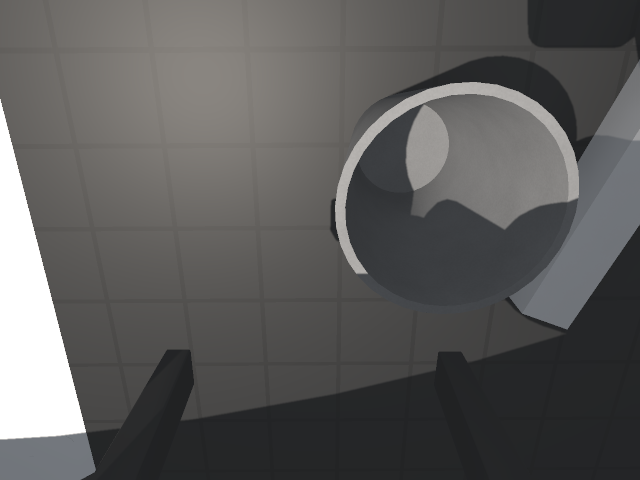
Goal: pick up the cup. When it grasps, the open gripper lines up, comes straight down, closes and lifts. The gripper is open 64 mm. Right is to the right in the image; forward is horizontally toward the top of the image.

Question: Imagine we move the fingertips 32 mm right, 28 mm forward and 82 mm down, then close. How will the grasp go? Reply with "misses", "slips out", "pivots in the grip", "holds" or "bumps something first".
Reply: holds

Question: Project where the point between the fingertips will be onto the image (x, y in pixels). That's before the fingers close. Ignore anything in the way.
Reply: [393, 182]

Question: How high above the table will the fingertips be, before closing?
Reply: 80 mm

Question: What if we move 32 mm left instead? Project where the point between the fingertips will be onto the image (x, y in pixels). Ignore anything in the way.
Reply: [194, 368]

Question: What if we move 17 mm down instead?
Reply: [314, 332]

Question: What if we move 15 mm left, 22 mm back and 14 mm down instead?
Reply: [268, 398]

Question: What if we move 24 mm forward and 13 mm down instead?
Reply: [314, 266]
